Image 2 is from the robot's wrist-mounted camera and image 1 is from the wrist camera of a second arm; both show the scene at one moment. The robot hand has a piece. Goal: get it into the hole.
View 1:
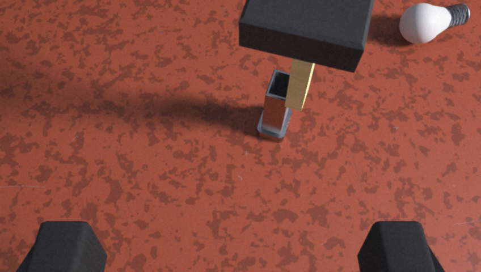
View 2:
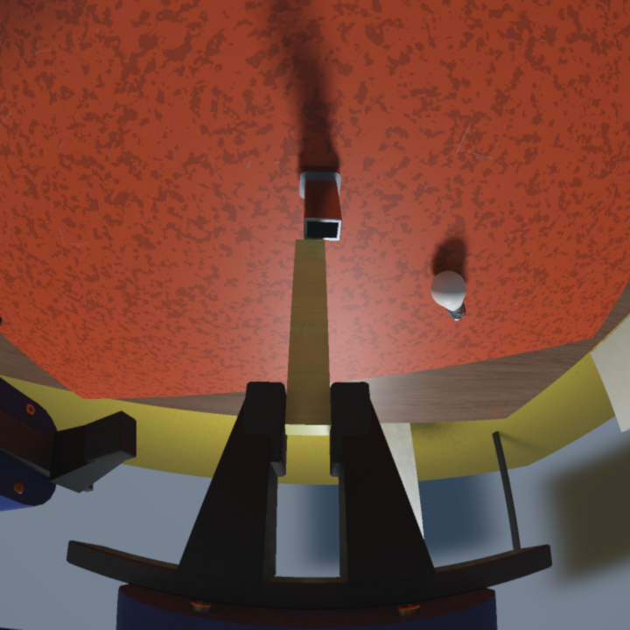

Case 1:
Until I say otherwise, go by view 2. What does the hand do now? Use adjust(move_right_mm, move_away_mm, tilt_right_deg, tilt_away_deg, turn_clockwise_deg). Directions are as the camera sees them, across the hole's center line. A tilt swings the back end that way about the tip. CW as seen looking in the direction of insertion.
adjust(4.9, -7.7, 1, 1, -1)
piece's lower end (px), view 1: [296, 97]
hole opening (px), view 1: [280, 84]
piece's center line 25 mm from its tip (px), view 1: [303, 64]
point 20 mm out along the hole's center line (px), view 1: [285, 56]
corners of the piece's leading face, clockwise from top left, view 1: [292, 84], [308, 89], [301, 111], [284, 106]
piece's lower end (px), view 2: [309, 247]
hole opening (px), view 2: [322, 230]
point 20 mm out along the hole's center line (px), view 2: [324, 267]
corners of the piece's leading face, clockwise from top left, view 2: [295, 239], [324, 240], [323, 254], [295, 253]
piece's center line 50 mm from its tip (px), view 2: [308, 360]
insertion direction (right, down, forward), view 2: [-0.02, -0.77, 0.63]
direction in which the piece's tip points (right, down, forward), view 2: [0.00, -0.76, 0.65]
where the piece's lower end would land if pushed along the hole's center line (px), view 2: [309, 246]
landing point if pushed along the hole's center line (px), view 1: [296, 98]
